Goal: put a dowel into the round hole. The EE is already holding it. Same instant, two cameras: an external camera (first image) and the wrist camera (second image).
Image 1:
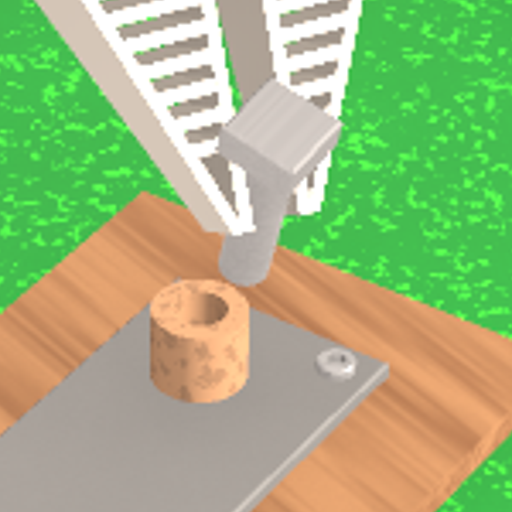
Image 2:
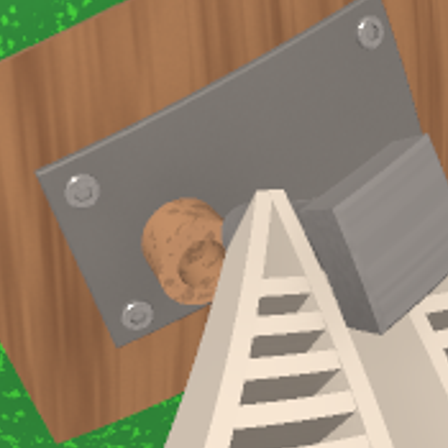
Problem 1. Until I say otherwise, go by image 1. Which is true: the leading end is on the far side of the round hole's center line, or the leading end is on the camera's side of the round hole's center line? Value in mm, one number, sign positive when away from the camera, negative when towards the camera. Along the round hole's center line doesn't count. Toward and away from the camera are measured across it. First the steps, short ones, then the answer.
Image 1: leading end at (243, 265), round hole at (200, 308)
Image 2: leading end at (246, 231), round hole at (203, 264)
Let g be the gap along the axis, d the offset away from image 1's camera, and s the offset to the right in image 1
s ≈ 5.7 mm
In image 1 it looks 6.0 mm out along the axis: 0.8 g + 0.61 d = 6.0
In image 2 it looks 6.5 mm across the axis (right is positive): -0.95 d - 0.3 s = 6.5
Solving: g = 14.1 mm, d = -8.6 mm
Final answer: -8.6
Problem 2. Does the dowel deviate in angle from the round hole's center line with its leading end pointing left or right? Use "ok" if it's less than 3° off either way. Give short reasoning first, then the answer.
Leading end at (243, 265)
30 mm back along its center line: (280, 130)
If it were straight, that would be at (249, 81)
The difference has a component of 32.2 px right
At about 7.69 px/mm, that's 32.2 / 7.69 = 4.2 mm
Its rear end leans asin(4.2 / 30) = 8° that way, so its leading end points left
Final answer: left
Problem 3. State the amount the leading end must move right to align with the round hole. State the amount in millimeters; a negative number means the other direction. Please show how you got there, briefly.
Leading end at (243, 265), round hole at (200, 308)
Gap along the axis ≈ 14.1 mm
Pushed straight in, it lands at (240, 348)
Its miss has a component of 41.8 px right
Scale that way ≈ 7.29 px/mm
Offset = 41.8 / 7.29 = 5.7 mm
Final answer: -5.7
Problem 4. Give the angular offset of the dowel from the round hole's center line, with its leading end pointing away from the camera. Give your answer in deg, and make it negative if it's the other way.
+17
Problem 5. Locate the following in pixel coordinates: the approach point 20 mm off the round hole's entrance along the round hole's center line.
(203, 191)
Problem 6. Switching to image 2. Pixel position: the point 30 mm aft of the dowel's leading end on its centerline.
(400, 233)
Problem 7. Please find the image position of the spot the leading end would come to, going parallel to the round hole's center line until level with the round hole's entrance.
(208, 198)
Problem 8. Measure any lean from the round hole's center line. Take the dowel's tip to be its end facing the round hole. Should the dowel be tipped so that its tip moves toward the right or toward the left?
Its tip should move toward the right.
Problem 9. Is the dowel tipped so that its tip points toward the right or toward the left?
Its tip points toward the left.
